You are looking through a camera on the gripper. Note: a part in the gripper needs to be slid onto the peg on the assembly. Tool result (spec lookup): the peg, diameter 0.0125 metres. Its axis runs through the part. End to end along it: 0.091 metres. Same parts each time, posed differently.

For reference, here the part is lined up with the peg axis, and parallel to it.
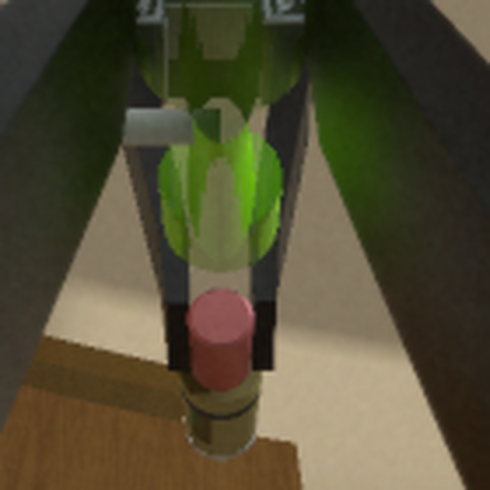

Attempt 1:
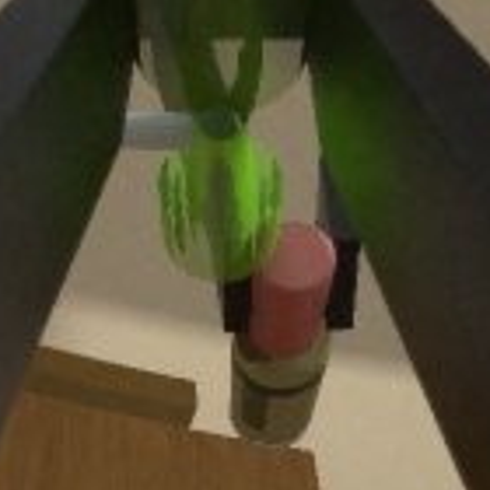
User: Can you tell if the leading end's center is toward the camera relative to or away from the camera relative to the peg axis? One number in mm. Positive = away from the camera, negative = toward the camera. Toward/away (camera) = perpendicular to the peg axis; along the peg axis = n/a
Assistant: +2.9

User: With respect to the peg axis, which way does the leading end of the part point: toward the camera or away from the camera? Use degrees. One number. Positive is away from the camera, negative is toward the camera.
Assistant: -1

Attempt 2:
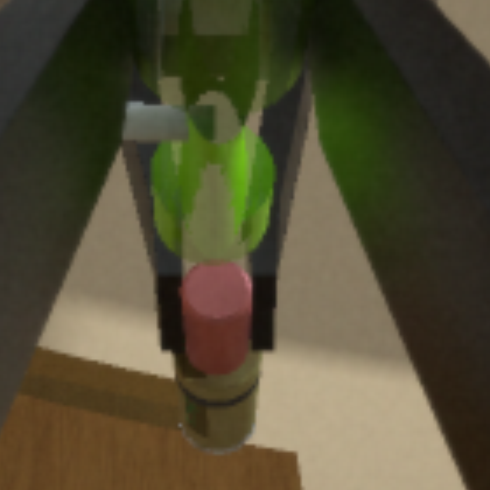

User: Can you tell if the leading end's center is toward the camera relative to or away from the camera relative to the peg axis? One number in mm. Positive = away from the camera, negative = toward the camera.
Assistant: +1.6

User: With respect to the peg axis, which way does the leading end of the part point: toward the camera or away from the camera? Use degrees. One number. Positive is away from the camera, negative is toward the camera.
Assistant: +2

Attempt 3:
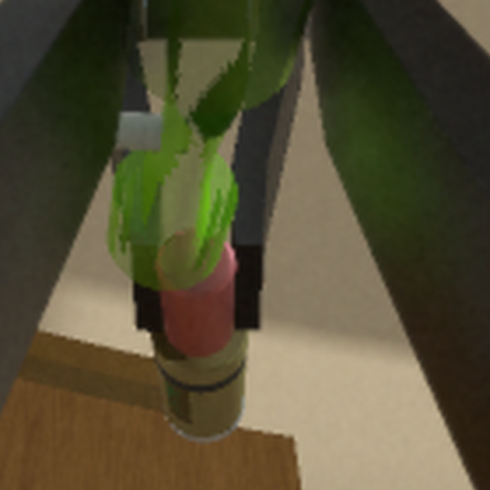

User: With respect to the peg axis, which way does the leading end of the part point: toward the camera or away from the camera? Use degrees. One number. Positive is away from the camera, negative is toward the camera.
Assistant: -3

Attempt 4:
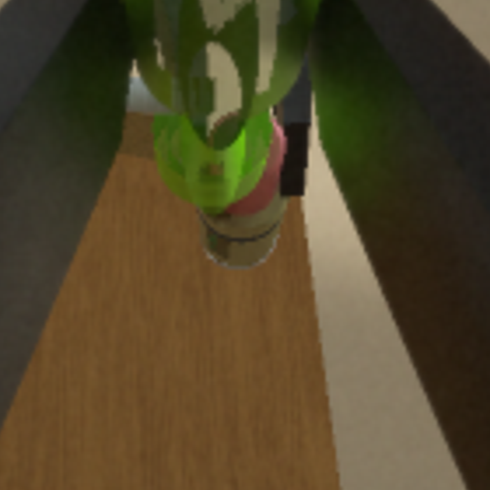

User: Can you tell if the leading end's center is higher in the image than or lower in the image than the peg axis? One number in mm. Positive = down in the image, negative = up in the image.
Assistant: +2.1

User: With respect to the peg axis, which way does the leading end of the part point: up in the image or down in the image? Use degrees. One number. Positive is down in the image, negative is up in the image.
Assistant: +2

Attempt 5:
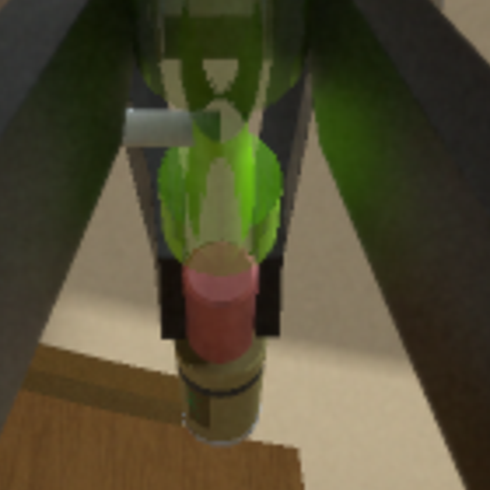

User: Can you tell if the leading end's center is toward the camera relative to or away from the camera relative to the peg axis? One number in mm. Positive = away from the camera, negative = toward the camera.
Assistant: +0.2

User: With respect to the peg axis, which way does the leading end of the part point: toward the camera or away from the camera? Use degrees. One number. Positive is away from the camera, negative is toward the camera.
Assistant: 0

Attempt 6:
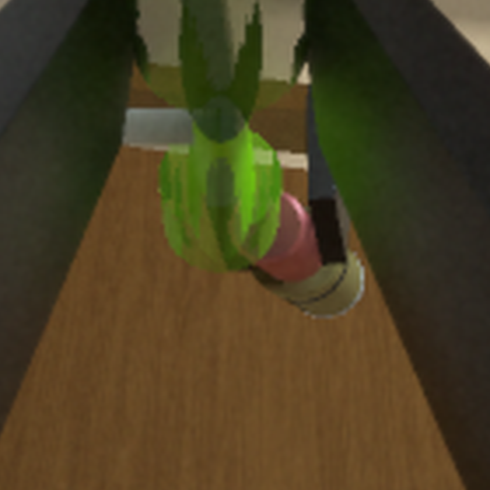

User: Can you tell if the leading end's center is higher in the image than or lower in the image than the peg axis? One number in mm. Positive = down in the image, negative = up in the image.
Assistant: +0.7

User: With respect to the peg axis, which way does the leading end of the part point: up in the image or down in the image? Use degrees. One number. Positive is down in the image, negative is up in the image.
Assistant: +15

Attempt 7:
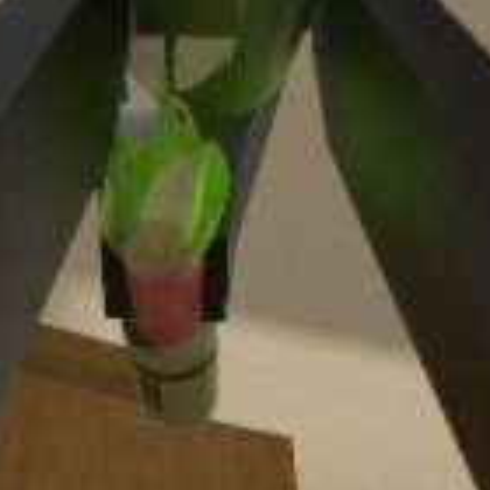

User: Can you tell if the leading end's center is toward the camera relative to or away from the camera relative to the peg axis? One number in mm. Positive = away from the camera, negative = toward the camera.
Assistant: +0.1
